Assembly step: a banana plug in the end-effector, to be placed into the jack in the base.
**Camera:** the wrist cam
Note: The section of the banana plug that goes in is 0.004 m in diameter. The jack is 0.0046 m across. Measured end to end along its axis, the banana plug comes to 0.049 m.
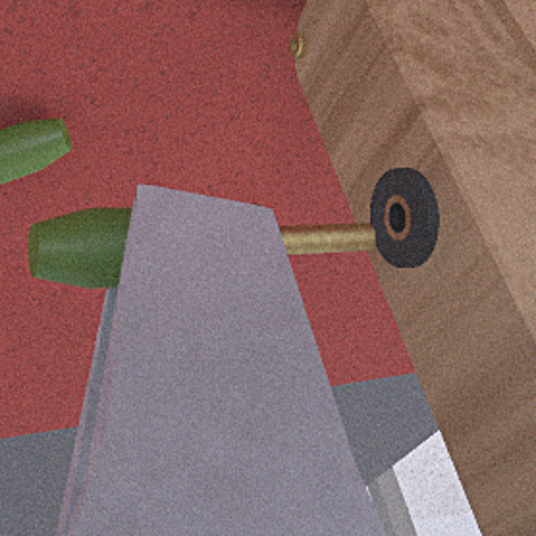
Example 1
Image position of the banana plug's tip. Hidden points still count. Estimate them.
(371, 236)
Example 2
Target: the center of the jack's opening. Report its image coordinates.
(397, 217)
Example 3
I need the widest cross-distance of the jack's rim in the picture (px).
31 px
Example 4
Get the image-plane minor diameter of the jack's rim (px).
18 px
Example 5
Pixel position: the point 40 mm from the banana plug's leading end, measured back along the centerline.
(100, 247)
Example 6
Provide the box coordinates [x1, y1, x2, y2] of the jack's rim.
[388, 202, 406, 233]
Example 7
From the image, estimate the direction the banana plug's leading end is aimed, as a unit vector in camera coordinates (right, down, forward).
[0.93, 0.01, 0.37]
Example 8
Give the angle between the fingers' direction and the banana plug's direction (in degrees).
75.0°
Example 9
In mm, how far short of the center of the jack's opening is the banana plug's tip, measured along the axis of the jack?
7 mm
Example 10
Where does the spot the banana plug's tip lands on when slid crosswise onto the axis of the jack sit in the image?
(359, 218)
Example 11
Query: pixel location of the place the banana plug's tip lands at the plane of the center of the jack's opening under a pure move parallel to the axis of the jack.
(409, 235)
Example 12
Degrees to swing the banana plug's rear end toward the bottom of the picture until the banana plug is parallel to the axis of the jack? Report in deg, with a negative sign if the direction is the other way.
0.0
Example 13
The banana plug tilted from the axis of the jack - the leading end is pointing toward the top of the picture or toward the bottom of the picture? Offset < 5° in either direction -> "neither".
neither
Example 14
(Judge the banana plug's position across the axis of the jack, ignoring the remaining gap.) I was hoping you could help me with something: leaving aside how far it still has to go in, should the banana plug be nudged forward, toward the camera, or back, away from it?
back
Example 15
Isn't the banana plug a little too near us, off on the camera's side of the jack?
Yes
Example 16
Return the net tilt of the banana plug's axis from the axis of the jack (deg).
0.1°
